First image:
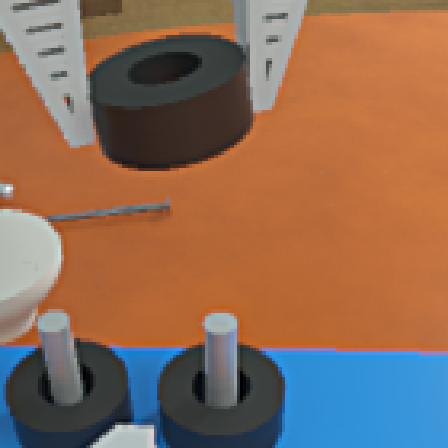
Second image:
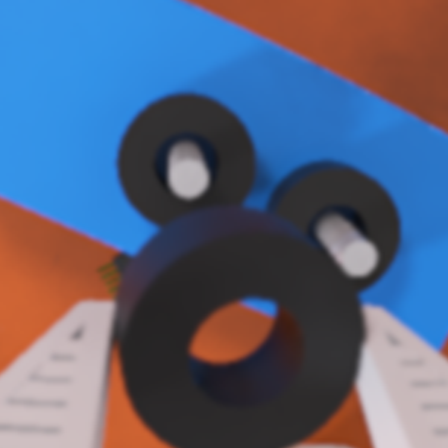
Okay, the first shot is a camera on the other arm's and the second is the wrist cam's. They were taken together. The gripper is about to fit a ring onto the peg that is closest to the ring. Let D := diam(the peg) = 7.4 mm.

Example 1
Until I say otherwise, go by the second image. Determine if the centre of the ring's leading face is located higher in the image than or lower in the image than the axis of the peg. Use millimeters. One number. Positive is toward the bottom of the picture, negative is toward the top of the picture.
12
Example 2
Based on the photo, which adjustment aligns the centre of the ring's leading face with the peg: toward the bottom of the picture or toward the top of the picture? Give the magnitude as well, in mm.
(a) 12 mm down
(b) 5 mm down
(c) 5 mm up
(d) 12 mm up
d
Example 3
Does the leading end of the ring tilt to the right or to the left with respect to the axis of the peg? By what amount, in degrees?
8 degrees left
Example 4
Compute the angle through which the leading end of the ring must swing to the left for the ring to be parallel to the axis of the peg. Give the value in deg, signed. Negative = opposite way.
-8
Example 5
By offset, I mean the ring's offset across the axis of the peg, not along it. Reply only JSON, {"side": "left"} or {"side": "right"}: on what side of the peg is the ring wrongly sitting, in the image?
{"side": "right"}
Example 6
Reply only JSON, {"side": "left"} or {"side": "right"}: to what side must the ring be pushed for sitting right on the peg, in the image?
{"side": "left"}
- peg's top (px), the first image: (220, 322)
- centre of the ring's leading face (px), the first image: (176, 128)
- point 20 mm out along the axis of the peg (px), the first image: (219, 251)
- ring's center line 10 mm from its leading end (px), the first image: (167, 85)
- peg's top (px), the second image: (188, 178)
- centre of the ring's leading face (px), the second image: (224, 314)
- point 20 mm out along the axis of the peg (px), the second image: (191, 197)
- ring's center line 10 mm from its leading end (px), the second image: (241, 343)
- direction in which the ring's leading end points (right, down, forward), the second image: [-0.15, -0.29, 0.95]
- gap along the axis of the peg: 44 mm
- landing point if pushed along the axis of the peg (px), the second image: (209, 240)
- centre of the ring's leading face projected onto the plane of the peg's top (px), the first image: (183, 295)
